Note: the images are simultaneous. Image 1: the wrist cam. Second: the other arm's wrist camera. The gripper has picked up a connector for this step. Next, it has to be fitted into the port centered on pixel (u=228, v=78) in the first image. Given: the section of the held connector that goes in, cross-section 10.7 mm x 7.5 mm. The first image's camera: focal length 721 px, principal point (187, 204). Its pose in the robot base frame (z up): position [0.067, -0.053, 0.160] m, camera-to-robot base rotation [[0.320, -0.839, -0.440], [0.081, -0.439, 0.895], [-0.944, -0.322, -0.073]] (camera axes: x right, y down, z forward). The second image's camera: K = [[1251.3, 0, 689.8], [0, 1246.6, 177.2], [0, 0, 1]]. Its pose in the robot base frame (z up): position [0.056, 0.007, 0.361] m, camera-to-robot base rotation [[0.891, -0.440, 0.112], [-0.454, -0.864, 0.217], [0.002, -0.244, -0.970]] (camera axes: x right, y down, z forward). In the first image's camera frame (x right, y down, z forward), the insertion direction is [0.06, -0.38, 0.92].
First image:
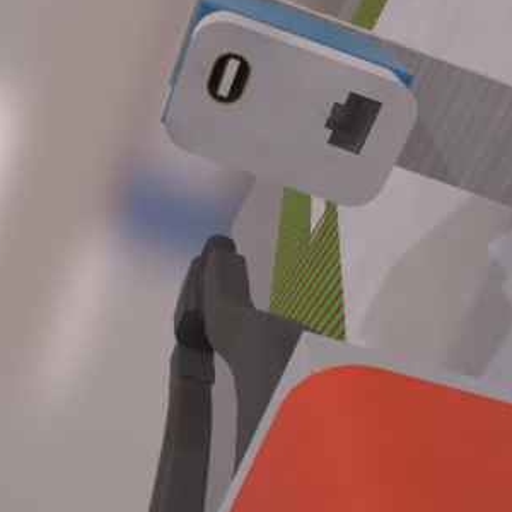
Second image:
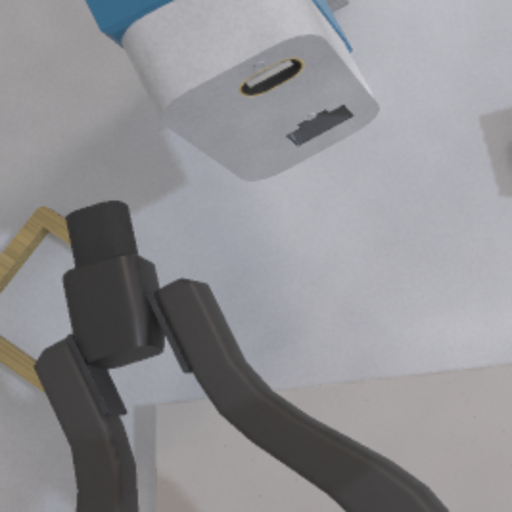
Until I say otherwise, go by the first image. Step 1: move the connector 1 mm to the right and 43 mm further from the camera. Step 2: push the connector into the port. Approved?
Not yet. That move goes the wrong way. Swing the connector's tail end 6° to the right and 11° nearer to the camera, pivoting on its tip. Shift the connector 1 mm to the right and 43 mm nearer to the camera. Then guide it straight in.
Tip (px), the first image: (218, 251)
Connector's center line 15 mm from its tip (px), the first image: (209, 290)
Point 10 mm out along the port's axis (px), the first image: (228, 89)
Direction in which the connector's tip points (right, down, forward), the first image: [0.16, -0.55, 0.82]
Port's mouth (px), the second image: (271, 77)
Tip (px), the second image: (96, 211)
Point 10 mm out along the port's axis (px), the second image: (296, 123)
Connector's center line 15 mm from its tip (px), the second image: (112, 287)
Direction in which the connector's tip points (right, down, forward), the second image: [-0.31, -0.91, 0.27]
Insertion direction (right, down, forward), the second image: [-0.51, -0.83, 0.21]
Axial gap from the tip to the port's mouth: 1 mm
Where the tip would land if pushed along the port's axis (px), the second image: (94, 205)
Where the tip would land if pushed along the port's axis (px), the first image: (218, 249)
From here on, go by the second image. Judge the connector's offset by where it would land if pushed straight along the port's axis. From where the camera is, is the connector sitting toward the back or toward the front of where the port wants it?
back
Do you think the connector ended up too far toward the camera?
No
